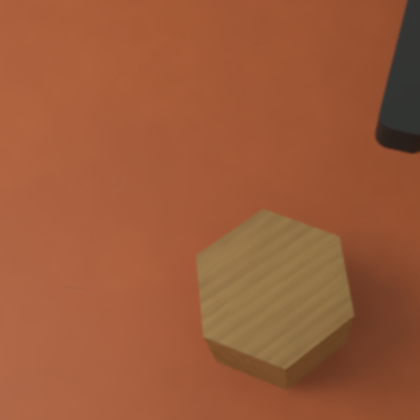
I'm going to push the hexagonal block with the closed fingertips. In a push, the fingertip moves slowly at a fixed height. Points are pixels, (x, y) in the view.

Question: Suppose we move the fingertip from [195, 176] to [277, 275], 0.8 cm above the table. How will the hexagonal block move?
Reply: It slides, and turns clockwise by about 30° (seen from above).

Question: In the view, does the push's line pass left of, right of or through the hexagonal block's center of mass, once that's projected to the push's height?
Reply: Right of it

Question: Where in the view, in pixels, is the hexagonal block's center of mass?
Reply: [274, 301]

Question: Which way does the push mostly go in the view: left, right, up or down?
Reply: down
